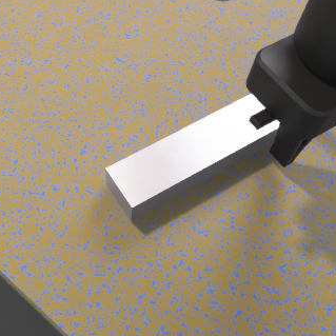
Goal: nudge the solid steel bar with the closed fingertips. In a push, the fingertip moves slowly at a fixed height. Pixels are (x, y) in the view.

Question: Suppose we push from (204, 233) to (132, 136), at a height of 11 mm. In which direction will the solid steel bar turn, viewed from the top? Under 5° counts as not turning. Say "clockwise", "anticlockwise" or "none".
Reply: clockwise
